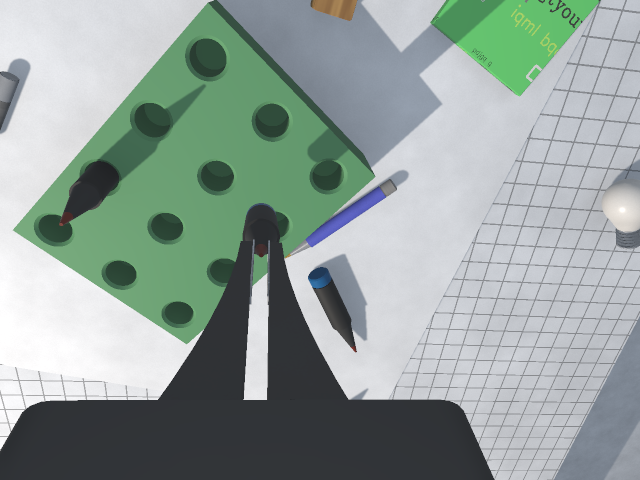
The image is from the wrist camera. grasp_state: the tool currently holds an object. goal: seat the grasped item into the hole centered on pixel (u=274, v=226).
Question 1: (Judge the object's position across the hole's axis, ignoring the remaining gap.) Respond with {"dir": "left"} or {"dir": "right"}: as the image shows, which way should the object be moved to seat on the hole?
{"dir": "right"}
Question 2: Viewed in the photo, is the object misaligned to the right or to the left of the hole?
Left
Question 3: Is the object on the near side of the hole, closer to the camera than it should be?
Yes
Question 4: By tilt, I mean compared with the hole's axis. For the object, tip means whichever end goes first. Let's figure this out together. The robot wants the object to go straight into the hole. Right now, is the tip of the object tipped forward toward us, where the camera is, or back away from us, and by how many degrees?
Back away from us, 16 degrees.
